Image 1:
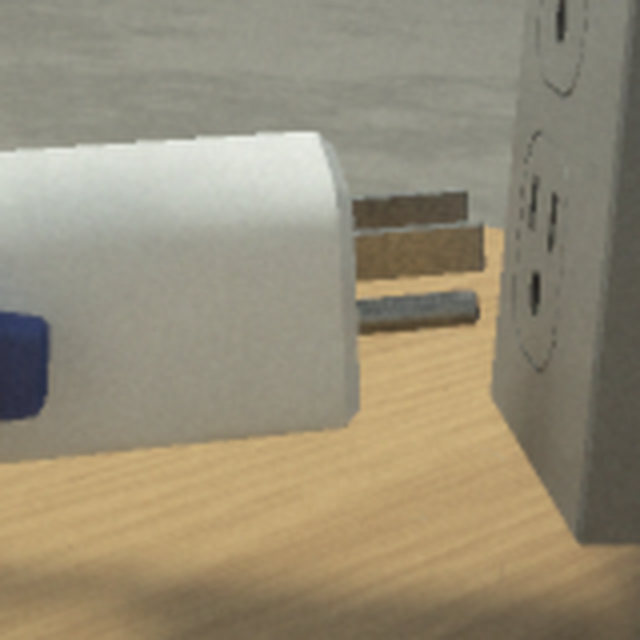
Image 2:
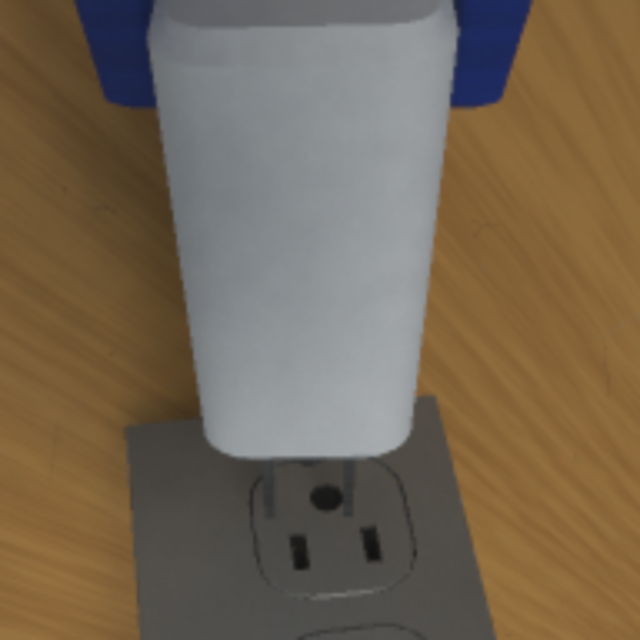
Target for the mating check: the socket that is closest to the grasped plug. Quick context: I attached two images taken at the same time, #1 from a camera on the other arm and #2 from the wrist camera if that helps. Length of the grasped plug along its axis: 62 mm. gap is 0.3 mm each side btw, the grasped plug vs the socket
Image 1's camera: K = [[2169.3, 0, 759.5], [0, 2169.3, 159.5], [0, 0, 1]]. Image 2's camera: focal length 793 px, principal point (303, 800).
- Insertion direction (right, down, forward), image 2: [0.00, 0.35, 0.94]
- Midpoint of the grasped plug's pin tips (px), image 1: (476, 265)

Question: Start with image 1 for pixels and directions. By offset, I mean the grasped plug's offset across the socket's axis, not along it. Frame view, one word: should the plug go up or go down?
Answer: up

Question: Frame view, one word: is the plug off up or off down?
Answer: down

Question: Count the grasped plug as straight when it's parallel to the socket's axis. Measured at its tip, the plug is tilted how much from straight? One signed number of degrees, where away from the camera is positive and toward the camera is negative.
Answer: -1.7°

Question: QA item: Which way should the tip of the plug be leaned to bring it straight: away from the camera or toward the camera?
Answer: The tip should be leaned 1.7° away from the camera.
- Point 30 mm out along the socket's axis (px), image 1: (310, 240)
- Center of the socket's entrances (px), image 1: (539, 250)
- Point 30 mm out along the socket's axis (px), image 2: (338, 381)
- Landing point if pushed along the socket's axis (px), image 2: (308, 519)
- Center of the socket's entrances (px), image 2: (331, 523)

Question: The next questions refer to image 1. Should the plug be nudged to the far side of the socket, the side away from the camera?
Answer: Yes

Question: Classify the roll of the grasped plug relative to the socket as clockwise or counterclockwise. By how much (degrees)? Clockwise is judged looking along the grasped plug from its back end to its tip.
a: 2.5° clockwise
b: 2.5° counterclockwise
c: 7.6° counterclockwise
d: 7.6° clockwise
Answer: d
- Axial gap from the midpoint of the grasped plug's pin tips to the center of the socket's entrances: 9.0 mm
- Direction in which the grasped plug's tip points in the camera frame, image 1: [0.96, -0.07, 0.28]
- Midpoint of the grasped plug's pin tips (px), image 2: (308, 483)
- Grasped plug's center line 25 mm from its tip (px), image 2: (306, 336)
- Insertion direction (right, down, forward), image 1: [0.95, 0.05, 0.31]
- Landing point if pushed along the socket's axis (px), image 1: (544, 267)

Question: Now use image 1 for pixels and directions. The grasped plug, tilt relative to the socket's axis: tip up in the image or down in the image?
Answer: Up

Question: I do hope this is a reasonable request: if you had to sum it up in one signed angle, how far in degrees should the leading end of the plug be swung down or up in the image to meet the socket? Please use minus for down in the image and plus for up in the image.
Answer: -7.1°
